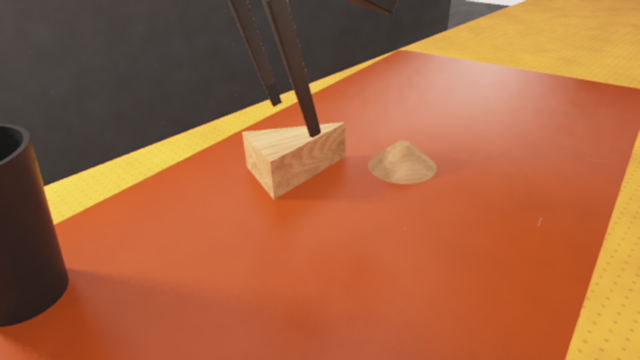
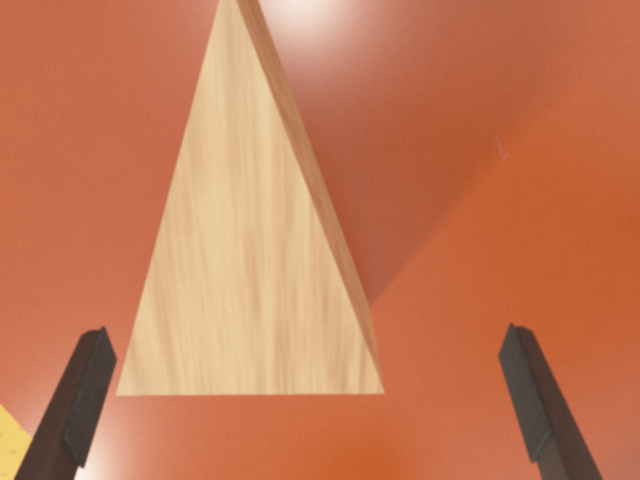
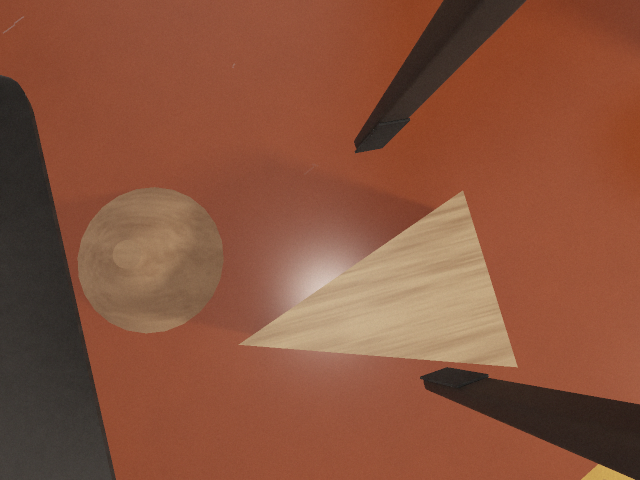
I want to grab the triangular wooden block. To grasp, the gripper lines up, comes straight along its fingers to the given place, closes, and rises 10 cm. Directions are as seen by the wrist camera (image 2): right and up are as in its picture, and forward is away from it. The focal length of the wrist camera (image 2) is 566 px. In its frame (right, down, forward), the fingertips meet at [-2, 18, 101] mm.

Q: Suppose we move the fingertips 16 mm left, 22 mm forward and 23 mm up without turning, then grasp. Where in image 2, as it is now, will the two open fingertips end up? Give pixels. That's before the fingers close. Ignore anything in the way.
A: [78, 216] and [399, 214]

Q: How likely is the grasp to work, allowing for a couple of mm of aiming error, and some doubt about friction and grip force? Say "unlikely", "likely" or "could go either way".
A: likely

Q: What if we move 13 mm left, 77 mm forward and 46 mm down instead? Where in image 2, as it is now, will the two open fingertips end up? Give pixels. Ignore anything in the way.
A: [161, 445] and [383, 443]

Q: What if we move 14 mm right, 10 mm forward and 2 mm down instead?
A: [200, 344] and [554, 341]

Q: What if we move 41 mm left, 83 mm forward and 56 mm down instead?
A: [79, 470] and [295, 467]
